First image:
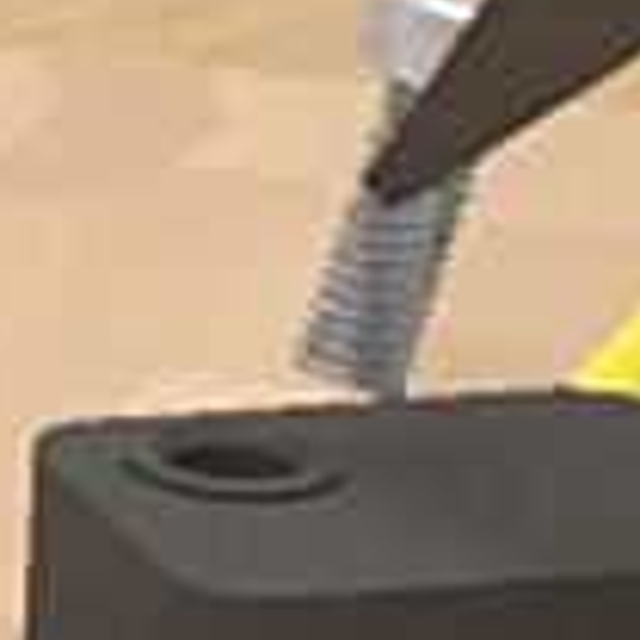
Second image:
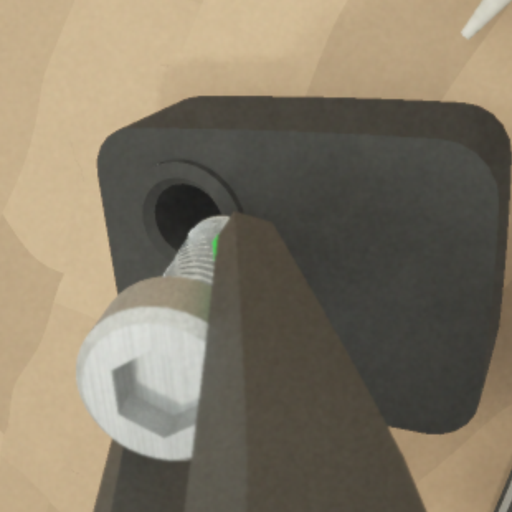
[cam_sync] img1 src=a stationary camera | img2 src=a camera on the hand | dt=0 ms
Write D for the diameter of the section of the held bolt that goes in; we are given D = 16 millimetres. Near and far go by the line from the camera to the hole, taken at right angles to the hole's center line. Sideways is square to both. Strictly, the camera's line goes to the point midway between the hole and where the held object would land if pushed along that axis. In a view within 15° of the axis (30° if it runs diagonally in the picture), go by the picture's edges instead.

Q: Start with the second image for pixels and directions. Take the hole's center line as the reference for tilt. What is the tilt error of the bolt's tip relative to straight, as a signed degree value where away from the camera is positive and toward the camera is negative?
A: +15°
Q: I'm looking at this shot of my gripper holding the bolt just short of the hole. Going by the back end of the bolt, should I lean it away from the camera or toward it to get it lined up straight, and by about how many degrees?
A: Away from the camera, 15°
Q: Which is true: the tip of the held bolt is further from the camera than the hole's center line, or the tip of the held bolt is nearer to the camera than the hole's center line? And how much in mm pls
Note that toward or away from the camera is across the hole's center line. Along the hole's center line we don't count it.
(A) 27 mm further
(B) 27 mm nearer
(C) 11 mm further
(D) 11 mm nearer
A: D
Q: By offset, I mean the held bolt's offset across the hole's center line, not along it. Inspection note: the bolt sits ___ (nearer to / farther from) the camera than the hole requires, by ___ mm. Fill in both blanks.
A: Nearer to, 11 mm
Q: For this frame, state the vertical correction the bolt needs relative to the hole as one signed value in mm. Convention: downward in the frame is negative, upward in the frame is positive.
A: +10 mm
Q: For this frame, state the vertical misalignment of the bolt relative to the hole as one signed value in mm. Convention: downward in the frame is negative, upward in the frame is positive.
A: -10 mm
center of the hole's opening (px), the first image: [233, 452]
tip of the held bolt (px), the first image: [345, 378]
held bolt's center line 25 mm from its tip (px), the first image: [408, 197]
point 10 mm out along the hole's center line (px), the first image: [238, 380]
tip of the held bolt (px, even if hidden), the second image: [224, 251]
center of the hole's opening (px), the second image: [183, 224]
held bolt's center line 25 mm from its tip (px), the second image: [199, 307]
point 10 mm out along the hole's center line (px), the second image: [160, 242]
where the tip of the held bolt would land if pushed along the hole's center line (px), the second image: [244, 233]
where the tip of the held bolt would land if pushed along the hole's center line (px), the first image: [341, 447]
